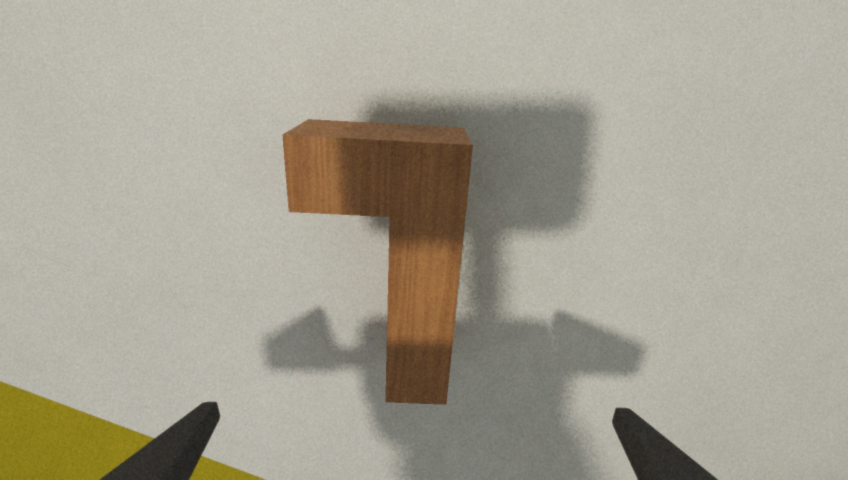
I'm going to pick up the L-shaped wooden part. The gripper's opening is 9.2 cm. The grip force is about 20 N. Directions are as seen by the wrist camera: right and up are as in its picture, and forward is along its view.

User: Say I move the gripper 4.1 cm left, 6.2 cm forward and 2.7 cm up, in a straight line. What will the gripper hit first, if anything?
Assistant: The L-shaped wooden part
